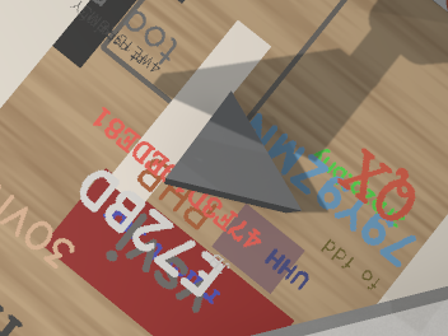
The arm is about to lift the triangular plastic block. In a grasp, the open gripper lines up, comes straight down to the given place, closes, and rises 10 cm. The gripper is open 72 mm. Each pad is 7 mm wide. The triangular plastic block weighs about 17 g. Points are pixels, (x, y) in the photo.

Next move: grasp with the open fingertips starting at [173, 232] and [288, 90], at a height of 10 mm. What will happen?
It's held firmly, and lifts cleanly.
